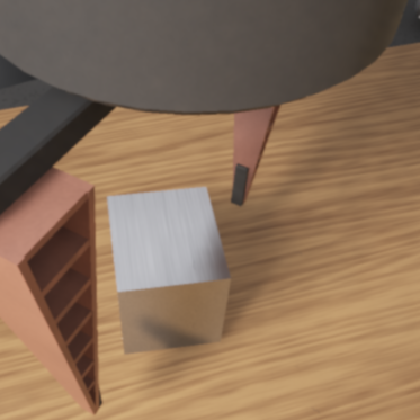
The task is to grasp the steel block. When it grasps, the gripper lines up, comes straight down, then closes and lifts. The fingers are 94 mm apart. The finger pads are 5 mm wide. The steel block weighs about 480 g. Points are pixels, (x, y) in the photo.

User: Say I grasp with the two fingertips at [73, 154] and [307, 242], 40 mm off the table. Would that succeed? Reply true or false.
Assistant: false
